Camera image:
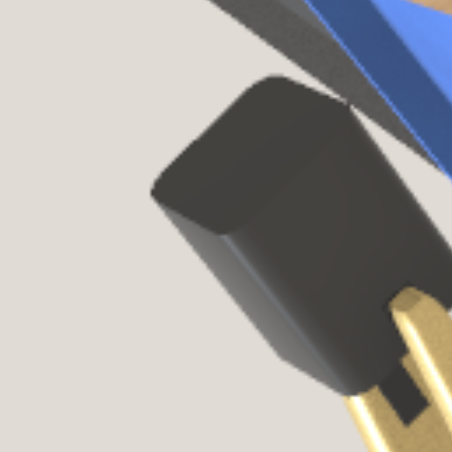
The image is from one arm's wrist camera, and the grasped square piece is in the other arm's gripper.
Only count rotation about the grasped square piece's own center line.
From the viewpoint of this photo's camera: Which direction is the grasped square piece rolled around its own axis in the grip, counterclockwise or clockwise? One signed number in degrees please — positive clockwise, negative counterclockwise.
0
